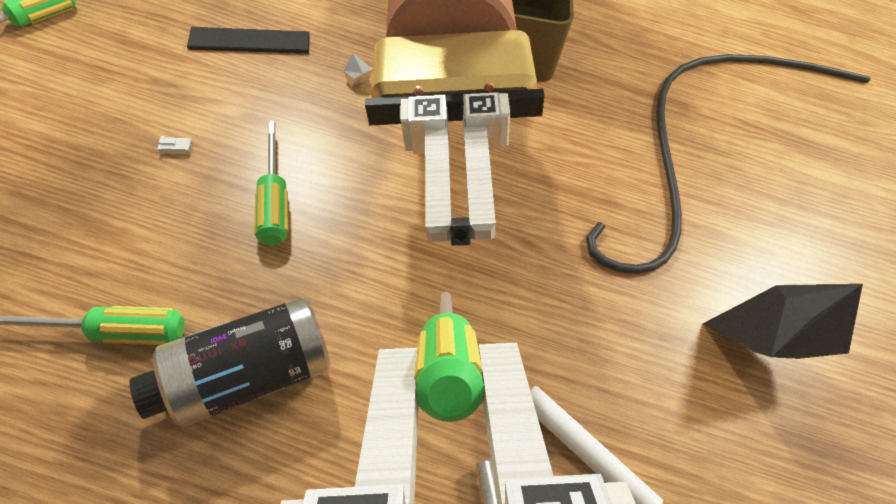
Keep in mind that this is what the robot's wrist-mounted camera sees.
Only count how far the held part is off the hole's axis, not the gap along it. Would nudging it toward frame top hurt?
No
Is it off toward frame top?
No
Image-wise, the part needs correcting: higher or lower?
Higher
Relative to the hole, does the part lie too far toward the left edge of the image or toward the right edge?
It lies too far toward the left edge.
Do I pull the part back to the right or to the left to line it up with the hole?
right
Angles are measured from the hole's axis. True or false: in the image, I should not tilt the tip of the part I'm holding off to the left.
True
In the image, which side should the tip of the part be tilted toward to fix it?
Right
